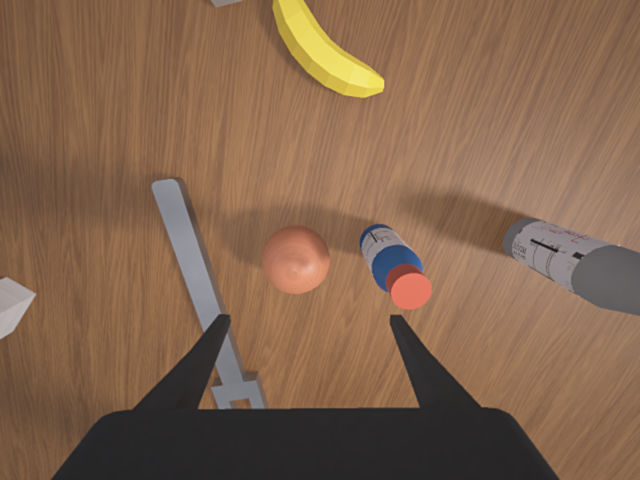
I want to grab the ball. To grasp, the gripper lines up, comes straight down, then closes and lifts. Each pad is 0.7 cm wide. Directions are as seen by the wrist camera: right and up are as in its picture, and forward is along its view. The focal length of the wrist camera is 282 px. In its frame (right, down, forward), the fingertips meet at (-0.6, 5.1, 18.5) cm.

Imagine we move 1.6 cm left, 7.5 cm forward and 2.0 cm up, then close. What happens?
It's held firmly, and lifts cleanly.

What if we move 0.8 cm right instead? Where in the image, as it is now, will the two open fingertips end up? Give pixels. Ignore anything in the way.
(242, 318) and (401, 318)

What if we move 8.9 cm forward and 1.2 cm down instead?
(259, 304) and (367, 305)

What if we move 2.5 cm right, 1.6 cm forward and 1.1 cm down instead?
(272, 327) and (418, 327)

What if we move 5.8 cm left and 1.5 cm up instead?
(141, 294) and (302, 295)
